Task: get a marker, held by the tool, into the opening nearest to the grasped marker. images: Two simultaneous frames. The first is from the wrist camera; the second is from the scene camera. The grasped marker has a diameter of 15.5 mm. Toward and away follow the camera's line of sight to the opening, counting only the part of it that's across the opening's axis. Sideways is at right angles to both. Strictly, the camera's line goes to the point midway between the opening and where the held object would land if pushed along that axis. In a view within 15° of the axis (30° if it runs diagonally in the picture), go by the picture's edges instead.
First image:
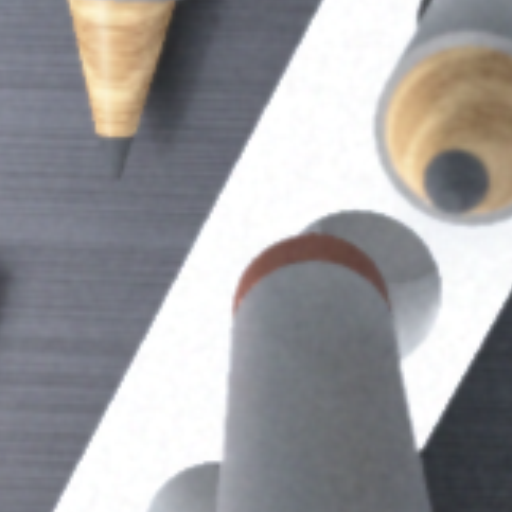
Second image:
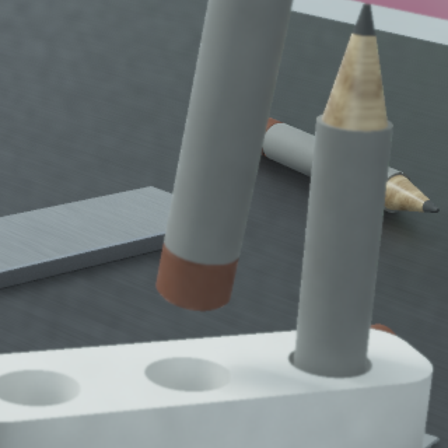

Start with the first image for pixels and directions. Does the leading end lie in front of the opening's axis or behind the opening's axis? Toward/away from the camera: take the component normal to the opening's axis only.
in front
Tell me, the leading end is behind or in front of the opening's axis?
in front
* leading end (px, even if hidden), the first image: (310, 305)
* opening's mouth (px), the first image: (358, 291)
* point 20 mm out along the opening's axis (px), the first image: (334, 349)
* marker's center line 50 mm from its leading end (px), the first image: (323, 509)
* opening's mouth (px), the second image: (188, 374)
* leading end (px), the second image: (192, 295)
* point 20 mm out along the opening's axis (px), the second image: (194, 282)
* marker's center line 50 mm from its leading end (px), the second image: (238, 63)
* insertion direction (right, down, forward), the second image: [-0.07, 0.93, 0.37]
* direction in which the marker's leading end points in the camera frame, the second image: [-0.18, 0.87, 0.47]
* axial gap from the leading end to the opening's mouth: 15.8 mm
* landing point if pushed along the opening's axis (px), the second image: (187, 366)
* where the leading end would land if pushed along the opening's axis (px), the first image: (331, 263)
